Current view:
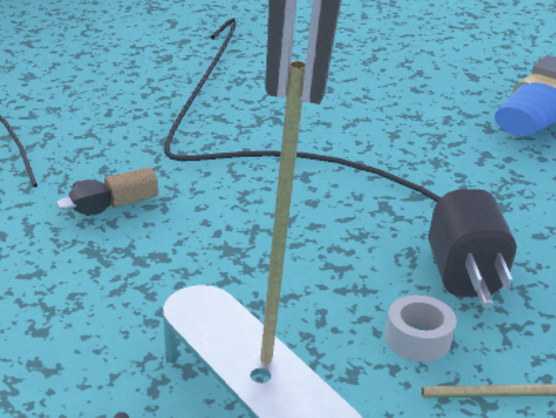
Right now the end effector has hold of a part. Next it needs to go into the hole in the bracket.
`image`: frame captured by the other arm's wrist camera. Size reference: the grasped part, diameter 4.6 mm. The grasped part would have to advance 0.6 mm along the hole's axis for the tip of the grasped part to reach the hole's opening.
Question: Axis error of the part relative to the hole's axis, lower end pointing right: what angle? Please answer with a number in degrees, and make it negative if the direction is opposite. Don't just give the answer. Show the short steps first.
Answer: Lower end at (266, 358)
50 mm back along its center line: (277, 255)
If it were straight, that would be at (271, 248)
The difference has a component of 6.0 px right
At about 3.07 px/mm, that's 6.0 / 3.07 = 2.0 mm
Its upper end leans asin(2.0 / 50) = 2° that way, so its lower end points left
Answer: -2
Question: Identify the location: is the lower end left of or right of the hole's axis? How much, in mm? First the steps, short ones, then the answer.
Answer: Lower end at (266, 358), hole at (260, 375)
Gap along the axis ≈ 0.6 mm
Pushed straight in, it lands at (266, 360)
Its miss has a component of 4.9 px right
Scale that way ≈ 2.74 px/mm
Offset = 4.9 / 2.74 = 1.8 mm
Answer: 1.8 mm right
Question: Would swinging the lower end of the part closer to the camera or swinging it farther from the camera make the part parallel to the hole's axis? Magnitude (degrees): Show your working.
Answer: If it were straight, the part would be seen about 46° from end-on
It's seen about 43° from end-on
Its upper end leans 46 - 43 = 3° closer to the camera, so its lower end points farther from the camera
Answer: 3 degrees closer
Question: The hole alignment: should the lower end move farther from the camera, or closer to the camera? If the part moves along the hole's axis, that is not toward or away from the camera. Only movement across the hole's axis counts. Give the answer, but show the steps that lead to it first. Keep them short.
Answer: Lower end at (266, 358), hole at (260, 375)
Gap along the axis ≈ 0.6 mm
Pushed straight in, it lands at (266, 360)
Its miss has a component of 15.7 px farther from the camera
Scale that way ≈ 1.92 px/mm
Offset = 15.7 / 1.92 = 8.2 mm
Answer: closer
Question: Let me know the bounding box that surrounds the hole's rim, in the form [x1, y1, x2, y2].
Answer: [249, 368, 271, 383]
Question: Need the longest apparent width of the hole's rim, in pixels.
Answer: 21
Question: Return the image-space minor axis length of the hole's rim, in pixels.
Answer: 15
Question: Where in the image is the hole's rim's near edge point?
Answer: (260, 383)
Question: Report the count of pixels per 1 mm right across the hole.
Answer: 2.8
